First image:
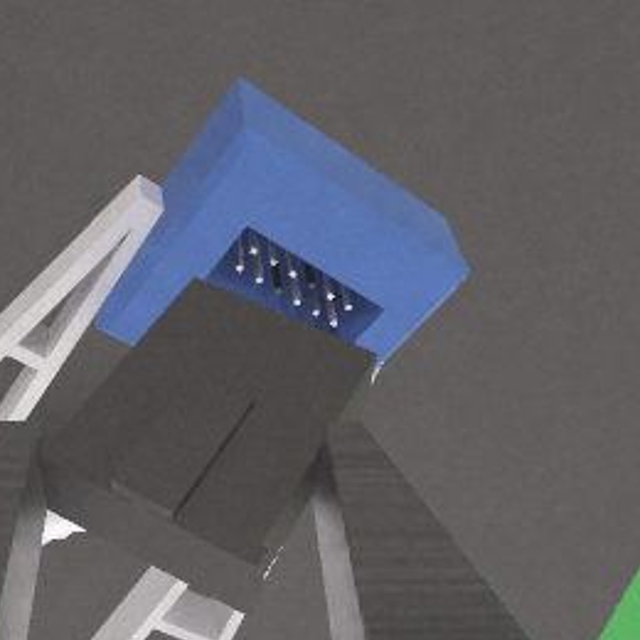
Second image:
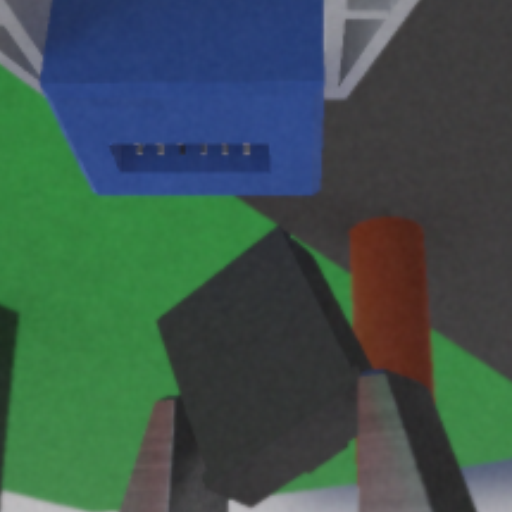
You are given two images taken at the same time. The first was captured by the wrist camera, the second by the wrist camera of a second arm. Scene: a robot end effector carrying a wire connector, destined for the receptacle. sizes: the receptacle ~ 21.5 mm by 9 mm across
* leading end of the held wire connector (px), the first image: (281, 340)
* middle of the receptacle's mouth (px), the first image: (296, 295)
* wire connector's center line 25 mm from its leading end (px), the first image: (154, 516)
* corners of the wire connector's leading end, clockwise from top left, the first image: (195, 274), (379, 352), (365, 405), (194, 330)
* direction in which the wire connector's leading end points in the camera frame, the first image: [0.48, -0.64, 0.60]
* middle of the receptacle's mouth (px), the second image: (191, 158)
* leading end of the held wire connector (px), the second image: (233, 286)
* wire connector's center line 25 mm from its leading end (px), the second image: (297, 433)
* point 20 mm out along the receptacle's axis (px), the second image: (184, 299)
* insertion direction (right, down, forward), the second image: [0.00, -0.91, 0.42]
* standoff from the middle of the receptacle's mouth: 0.0173 m
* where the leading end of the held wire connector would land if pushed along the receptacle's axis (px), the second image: (237, 167)
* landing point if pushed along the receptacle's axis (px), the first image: (269, 255)
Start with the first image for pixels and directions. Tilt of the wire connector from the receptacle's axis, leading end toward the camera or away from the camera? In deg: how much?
toward, 4 degrees
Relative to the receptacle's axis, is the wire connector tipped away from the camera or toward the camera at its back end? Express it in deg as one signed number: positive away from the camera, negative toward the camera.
4
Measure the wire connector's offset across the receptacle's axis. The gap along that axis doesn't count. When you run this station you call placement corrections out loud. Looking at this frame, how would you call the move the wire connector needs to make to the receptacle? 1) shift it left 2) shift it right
2
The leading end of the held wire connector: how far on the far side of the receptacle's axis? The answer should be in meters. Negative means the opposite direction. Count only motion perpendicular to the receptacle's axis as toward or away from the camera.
-0.0062
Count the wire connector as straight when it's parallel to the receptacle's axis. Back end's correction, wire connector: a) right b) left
a
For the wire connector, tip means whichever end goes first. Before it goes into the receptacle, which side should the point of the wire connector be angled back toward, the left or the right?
It should be angled back toward the left.
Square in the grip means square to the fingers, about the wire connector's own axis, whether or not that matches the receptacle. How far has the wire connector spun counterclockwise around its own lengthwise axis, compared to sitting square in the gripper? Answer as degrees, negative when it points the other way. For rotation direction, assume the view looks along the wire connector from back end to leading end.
0
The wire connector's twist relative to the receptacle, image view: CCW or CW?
CCW
